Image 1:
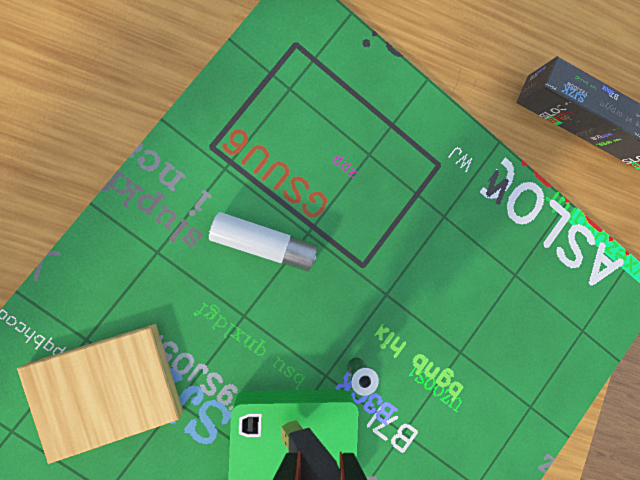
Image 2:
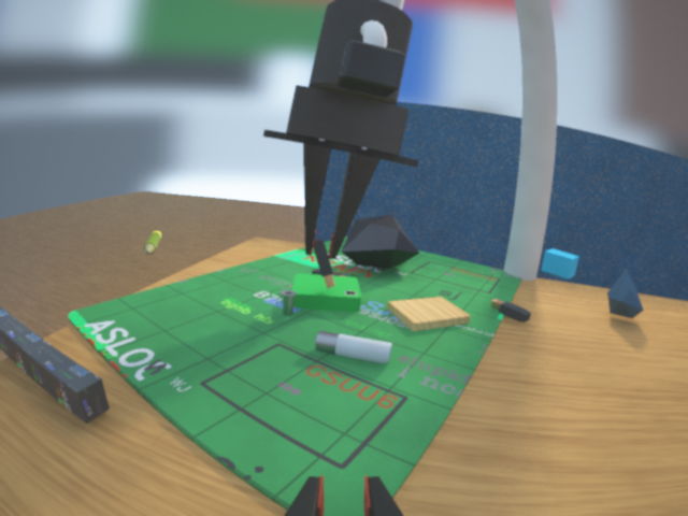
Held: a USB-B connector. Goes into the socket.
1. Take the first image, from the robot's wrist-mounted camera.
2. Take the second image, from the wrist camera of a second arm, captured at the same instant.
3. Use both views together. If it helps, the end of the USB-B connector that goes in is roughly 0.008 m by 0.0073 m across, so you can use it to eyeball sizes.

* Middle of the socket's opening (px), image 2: [350, 293]
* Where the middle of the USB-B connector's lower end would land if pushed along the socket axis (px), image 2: [330, 291]
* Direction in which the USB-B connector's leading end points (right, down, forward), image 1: [-0.45, 0.00, 0.90]
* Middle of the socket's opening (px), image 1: [250, 425]
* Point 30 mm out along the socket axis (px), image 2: [354, 260]
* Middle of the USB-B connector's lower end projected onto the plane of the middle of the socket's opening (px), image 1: [288, 423]
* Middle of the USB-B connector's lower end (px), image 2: [330, 286]
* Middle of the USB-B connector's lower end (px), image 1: [288, 430]

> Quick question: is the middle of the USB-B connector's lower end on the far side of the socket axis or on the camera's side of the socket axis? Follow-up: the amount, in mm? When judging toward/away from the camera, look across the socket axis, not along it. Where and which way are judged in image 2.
1.6 mm to the camera's side

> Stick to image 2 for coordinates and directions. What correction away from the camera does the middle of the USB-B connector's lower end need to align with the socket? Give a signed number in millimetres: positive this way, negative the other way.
1.6
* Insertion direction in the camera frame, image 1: [-0.12, 0.00, 0.99]
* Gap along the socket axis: 5.5 mm
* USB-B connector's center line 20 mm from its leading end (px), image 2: [324, 264]

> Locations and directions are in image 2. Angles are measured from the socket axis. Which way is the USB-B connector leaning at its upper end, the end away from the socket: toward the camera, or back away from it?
Toward the camera

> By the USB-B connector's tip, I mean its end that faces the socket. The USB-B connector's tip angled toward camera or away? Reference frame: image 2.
away
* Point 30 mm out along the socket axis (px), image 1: [242, 470]

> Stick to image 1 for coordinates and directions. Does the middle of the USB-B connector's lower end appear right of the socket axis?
Yes

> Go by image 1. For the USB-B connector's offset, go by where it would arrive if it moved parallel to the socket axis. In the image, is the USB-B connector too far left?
No

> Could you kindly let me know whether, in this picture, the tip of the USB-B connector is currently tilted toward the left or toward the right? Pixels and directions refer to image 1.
The tip is tilted toward the left.

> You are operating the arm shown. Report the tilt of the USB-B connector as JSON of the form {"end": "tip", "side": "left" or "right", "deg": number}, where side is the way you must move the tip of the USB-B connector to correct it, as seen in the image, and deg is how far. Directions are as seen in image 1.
{"end": "tip", "side": "right", "deg": 20}
